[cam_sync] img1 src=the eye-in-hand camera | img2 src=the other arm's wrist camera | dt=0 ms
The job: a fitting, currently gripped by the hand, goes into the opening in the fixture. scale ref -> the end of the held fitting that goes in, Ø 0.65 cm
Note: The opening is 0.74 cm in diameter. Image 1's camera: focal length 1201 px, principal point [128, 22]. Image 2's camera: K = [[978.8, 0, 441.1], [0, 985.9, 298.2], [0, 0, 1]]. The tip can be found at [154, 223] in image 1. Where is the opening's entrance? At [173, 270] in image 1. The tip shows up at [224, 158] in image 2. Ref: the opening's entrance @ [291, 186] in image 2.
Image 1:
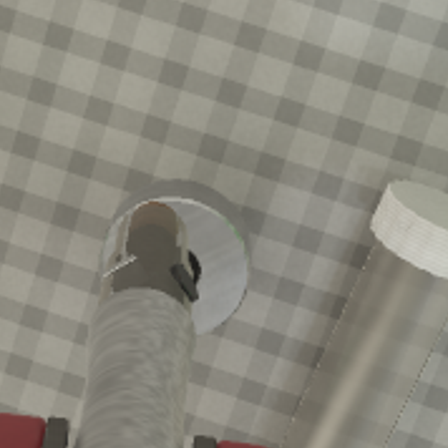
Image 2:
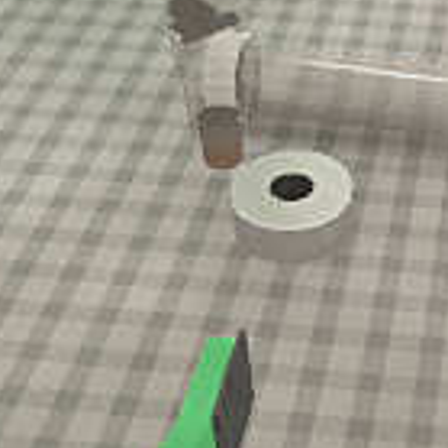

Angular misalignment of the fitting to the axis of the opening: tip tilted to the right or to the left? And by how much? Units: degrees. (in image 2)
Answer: left, 0.4°
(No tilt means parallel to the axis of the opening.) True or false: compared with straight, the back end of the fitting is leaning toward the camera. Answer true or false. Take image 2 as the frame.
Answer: false
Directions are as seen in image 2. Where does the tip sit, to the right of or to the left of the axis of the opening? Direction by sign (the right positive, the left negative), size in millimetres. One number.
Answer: -10.4
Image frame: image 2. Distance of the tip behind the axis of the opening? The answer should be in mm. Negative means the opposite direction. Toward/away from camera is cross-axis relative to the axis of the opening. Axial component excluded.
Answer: -1.9
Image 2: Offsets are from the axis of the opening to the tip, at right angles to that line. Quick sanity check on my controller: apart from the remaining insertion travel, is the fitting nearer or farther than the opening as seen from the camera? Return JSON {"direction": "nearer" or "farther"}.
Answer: {"direction": "nearer"}
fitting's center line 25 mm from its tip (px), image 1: [144, 309]
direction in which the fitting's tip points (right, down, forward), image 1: [0.06, -0.22, 0.97]
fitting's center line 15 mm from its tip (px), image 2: [212, 75]
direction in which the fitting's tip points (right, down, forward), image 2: [-0.03, 0.75, 0.67]
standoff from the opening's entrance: 8.6 mm
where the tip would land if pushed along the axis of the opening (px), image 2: [230, 200]
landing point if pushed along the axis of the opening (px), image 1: [160, 200]
